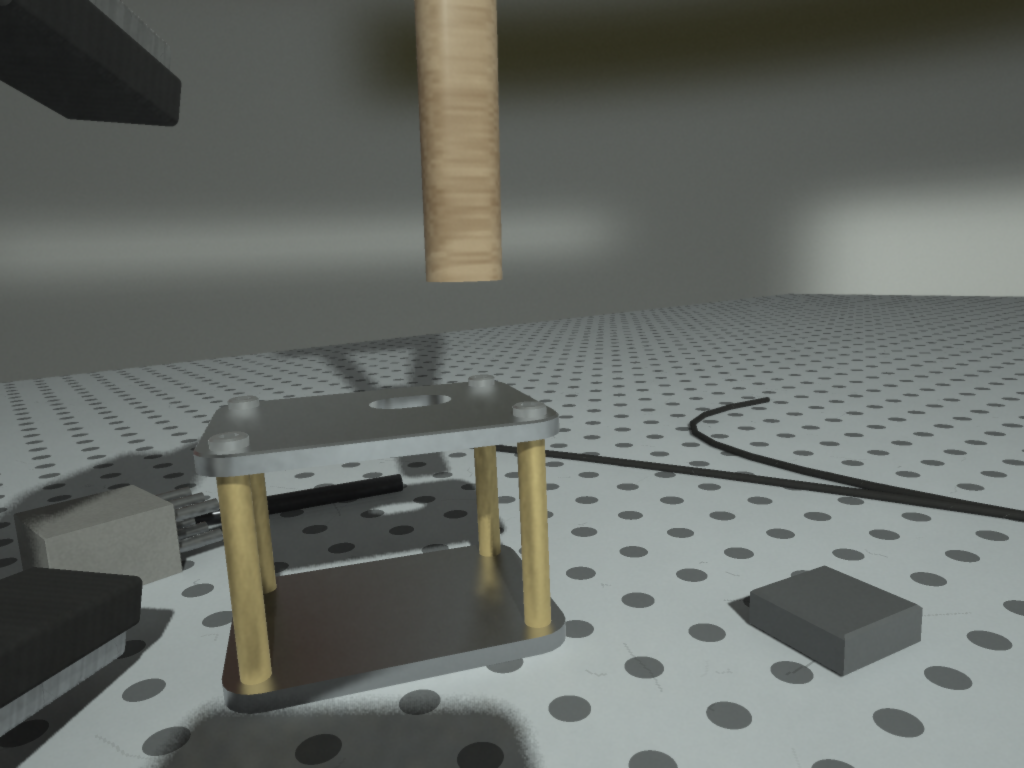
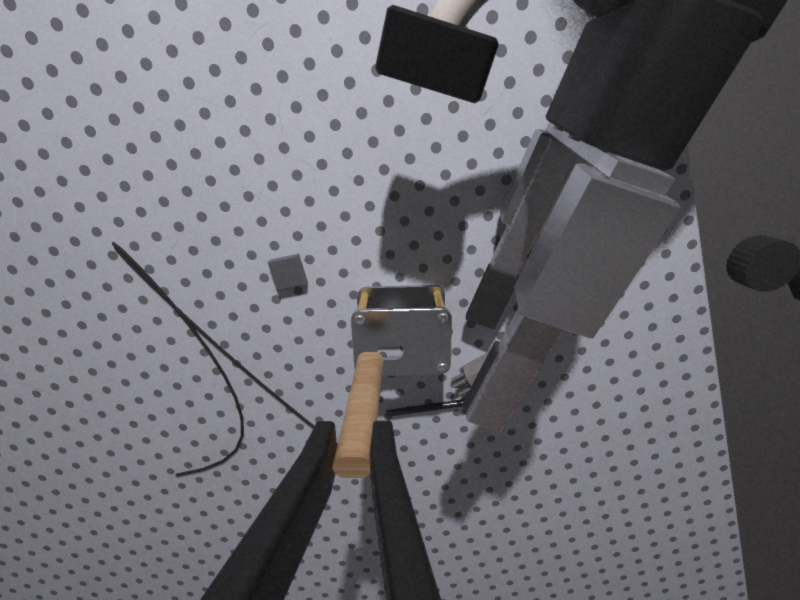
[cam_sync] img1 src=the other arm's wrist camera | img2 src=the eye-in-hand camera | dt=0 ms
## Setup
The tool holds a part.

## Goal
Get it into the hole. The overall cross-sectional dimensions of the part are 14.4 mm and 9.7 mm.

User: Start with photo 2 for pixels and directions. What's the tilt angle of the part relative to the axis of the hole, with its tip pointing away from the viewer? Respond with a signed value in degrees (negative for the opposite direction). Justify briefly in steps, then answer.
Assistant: If it were straight, the part would be seen about 30° from end-on
It's seen about 28° from end-on
Its back end leans 30 - 28 = 2° toward the viewer, so its tip points away from the viewer
Answer: 2

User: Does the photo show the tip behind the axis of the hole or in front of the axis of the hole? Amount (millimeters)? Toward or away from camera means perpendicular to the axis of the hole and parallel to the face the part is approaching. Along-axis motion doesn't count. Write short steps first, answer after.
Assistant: Photo 2: tip at (370, 359), hole at (390, 351)
Photo 1: tip at (464, 280), hole at (410, 401)
Let g be the gap along the axis, d the offset away from photo 2's camera, and s the offset to the right in photo 2
s ≈ -11.3 mm
In photo 2 it looks 4.8 mm out along the axis: 0.48 g + 0.88 d + 0.04 s = 4.8
In photo 1 it looks 22.0 mm out along the axis: 0.98 g + 0.19 d - 0.01 s = 22.0
Solving: g = 23.7 mm, d = -6.9 mm
Answer: 6.9 mm in front

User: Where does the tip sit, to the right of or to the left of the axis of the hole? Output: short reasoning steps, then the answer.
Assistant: Tip at (370, 359), hole at (390, 351)
Gap along the axis ≈ 23.6 mm
Pushed straight in, it lands at (372, 340)
Its miss has a component of 18.4 px to the left
Scale that way ≈ 1.63 px/mm
Offset = 18.4 / 1.63 = 11.3 mm
Answer: Left

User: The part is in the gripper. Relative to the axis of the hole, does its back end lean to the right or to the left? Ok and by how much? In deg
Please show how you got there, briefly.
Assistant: Tip at (370, 359)
50 mm back along its center line: (361, 413)
If it were straight, that would be at (363, 416)
The difference has a component of 2.2 px to the left
At about 2.28 px/mm, that's 2.2 / 2.28 = 1.0 mm
Its back end leans asin(1.0 / 50) = 1° that way, so its tip points to the right
Answer: 1° left
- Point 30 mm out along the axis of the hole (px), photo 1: (400, 248)
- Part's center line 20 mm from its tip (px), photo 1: (460, 169)
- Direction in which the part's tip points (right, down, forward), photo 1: [0.02, 0.98, 0.20]
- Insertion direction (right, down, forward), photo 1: [0.04, 0.98, 0.17]
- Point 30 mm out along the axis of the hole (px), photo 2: (389, 378)
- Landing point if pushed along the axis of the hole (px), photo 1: (471, 403)

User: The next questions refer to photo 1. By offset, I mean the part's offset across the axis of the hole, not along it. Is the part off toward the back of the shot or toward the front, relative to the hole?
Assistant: Toward the front

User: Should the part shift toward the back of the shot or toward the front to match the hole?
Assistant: Toward the back

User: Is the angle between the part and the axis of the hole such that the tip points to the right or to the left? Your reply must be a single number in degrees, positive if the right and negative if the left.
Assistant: -1
